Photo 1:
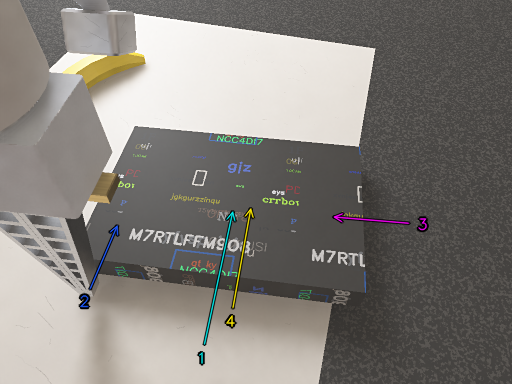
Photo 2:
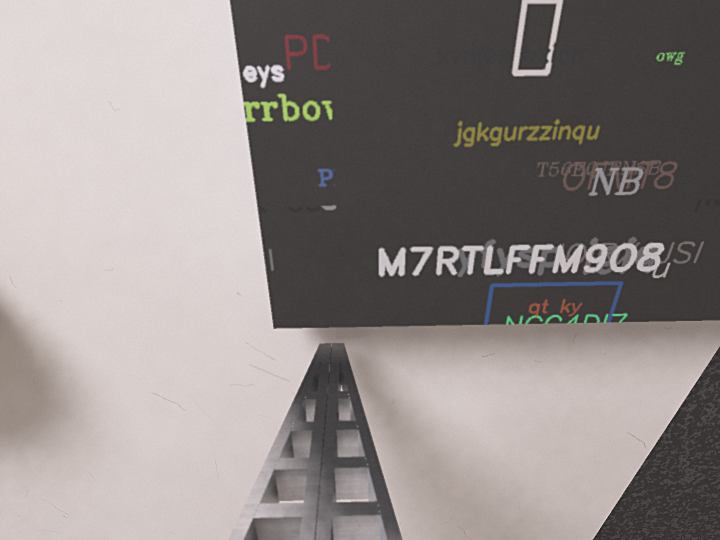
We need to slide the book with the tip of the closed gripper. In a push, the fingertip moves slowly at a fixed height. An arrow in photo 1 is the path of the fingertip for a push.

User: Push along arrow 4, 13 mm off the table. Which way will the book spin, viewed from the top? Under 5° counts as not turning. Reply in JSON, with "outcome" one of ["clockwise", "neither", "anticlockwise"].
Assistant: {"outcome": "anticlockwise"}
